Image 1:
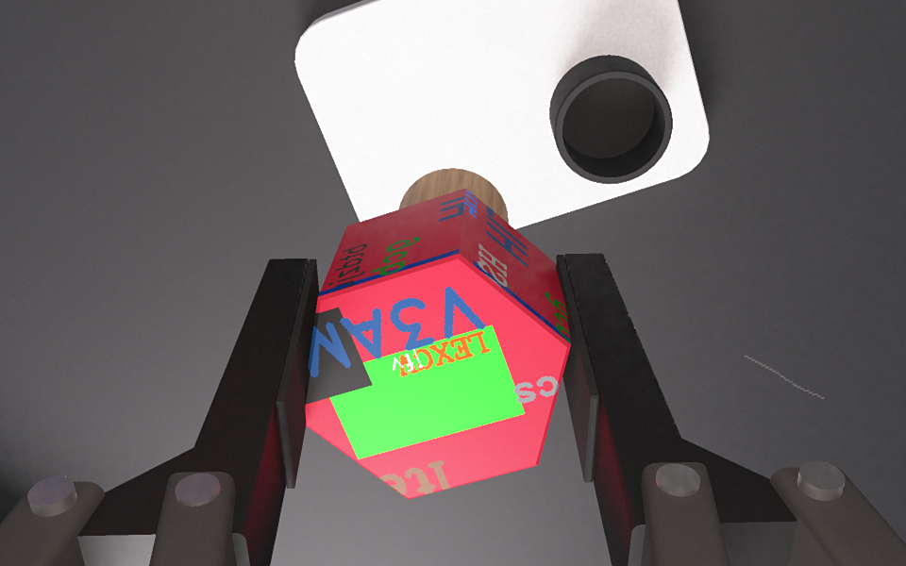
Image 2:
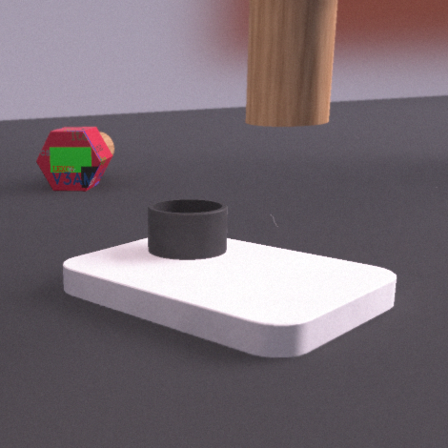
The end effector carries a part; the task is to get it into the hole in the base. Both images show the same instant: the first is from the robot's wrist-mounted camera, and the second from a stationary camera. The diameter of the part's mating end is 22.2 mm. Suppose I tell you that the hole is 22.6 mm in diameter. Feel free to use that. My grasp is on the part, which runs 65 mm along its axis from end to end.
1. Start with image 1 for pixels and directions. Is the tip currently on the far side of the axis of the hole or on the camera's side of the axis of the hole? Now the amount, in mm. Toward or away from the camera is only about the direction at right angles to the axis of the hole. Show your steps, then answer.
Image 1: tip at (452, 221), hole at (613, 128)
Image 2: tip at (286, 121), hole at (187, 206)
Let g be the gap along the axis, d the offset away from image 1's camera, and s the offset to the right in image 1
s ≈ -36.7 mm
In image 1 it looks 1.9 mm out along the axis: 0.32 g + 0.91 d + 0.25 s = 1.9
In image 2 it looks 23.0 mm out along the axis: 0.98 g + 0.13 d + 0.14 s = 23.0
Solving: g = 28.4 mm, d = 2.2 mm
=> 2.2 mm to the far side

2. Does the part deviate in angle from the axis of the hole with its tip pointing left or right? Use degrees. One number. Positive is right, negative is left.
+2

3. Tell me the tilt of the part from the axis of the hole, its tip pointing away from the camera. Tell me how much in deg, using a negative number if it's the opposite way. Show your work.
If it were straight, the part would be seen about 22° from end-on
It's seen about 21° from end-on
Its tail end leans 22 - 21 = 1° towards the camera, so its tip points away from the camera
=> +1

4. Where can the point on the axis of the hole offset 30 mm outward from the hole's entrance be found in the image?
(635, 173)

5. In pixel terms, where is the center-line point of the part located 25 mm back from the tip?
(446, 271)

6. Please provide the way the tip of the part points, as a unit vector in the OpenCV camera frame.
[0.04, -0.41, 0.91]

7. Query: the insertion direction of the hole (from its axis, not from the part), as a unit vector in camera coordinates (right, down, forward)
[0.01, -0.43, 0.90]

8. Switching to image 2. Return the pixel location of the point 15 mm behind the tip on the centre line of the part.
(289, 64)

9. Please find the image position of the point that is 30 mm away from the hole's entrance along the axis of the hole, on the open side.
(188, 112)

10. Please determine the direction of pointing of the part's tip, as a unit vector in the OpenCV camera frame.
[0.04, 0.94, 0.34]

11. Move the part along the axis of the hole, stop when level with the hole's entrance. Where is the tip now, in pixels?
(281, 221)

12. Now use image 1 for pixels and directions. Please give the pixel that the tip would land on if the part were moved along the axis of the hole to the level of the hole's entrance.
(454, 174)
